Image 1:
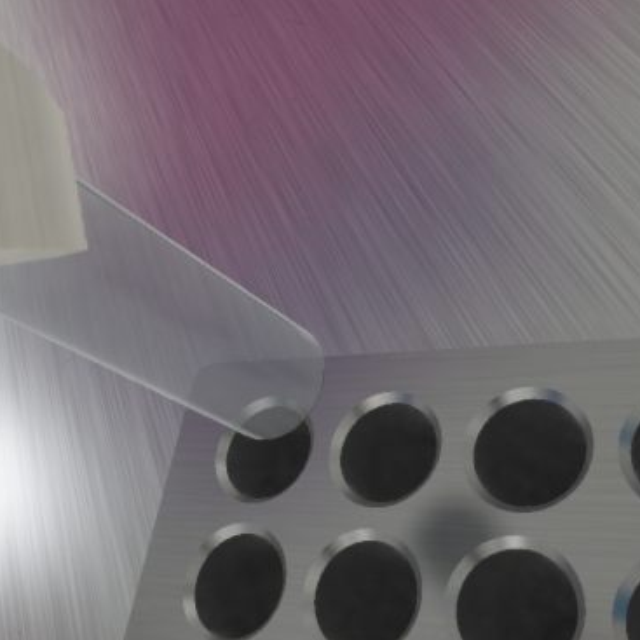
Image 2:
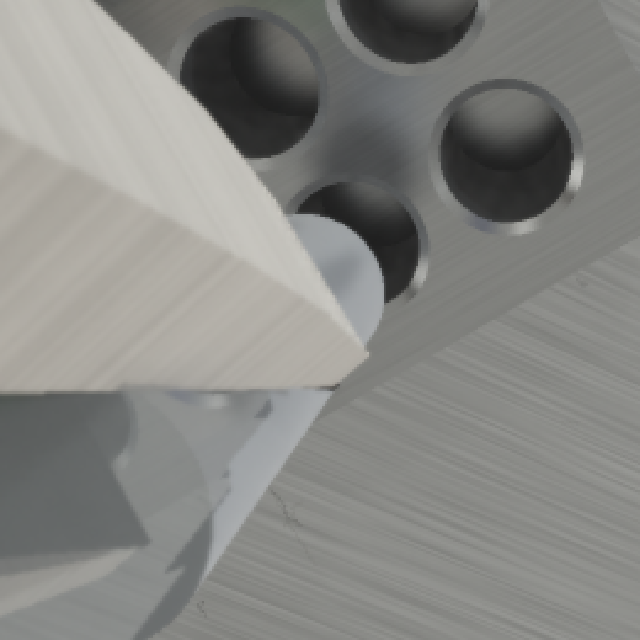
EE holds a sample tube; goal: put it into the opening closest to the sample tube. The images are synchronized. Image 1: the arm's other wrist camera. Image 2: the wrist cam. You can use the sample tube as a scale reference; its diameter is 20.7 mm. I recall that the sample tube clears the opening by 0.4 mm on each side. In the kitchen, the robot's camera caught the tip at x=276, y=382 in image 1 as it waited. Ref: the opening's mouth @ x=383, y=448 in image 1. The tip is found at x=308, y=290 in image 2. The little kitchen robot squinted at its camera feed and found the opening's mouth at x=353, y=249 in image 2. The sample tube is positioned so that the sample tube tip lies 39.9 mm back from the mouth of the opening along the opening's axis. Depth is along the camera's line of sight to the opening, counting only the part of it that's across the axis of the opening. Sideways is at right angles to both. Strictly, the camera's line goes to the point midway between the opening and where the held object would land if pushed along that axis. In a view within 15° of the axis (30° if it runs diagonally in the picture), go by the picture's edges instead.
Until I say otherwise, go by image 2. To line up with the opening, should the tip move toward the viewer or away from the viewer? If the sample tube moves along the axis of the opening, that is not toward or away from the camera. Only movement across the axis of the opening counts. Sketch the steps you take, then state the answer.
Image 2: tip at x=308, y=290, opening at x=353, y=249
Image 1: tip at x=276, y=382, opening at x=383, y=448
Let g be the gap along the axis, d the offset away from image 2's camera, and s the offset to the right in image 2
s ≈ -3.5 mm
In image 2 it looks 7.4 mm out along the axis: 0.27 g + 0.96 d + 0.03 s = 7.4
In image 1 it looks 20.7 mm out along the axis: 0.57 g - 0.26 d + 0.78 s = 20.7
Solving: g = 39.6 mm, d = -3.3 mm
Answer: away
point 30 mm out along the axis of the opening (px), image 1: x=313, y=382
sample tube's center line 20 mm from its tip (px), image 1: x=206, y=342
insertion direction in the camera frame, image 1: [0.52, 0.52, 0.68]
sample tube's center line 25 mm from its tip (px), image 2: x=272, y=322
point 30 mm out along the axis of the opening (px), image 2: x=331, y=302
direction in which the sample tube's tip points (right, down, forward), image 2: [-0.03, -0.27, 0.96]
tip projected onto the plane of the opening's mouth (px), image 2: x=340, y=222
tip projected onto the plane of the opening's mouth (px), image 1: x=376, y=470
